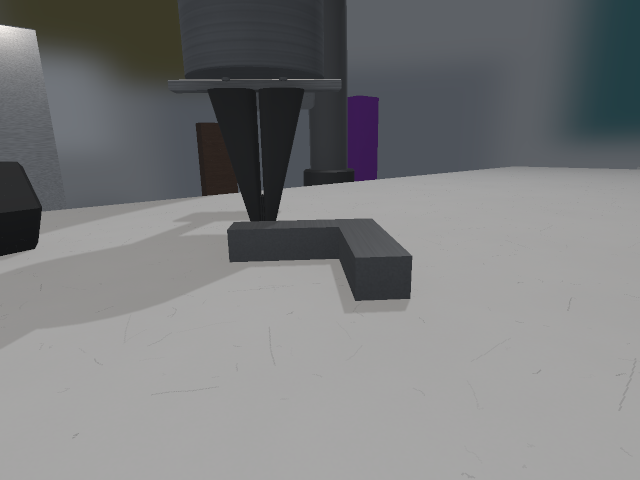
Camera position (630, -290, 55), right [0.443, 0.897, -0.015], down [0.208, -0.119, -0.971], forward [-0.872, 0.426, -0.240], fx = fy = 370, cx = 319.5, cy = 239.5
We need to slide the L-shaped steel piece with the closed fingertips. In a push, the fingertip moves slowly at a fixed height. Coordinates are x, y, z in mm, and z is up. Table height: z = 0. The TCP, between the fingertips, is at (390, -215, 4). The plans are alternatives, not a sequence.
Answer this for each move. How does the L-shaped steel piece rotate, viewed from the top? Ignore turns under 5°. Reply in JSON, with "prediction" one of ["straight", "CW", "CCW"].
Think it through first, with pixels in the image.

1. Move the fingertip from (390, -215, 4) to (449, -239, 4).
Center of mass: (328, 245)
Path: (264, 225) to (253, 250)
Looking along the push, its line passes 38 mm right of the center of mass.
Pushing on the right turns it counterclockwise.
Answer: {"prediction": "CCW"}

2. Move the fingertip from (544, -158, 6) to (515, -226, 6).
Center of mass: (328, 245)
Path: (527, 276) to (338, 283)
Looking along the push, its line passes 46 mm left of the center of mass.
Pushing on the left turns it clockwise.
Answer: {"prediction": "CW"}
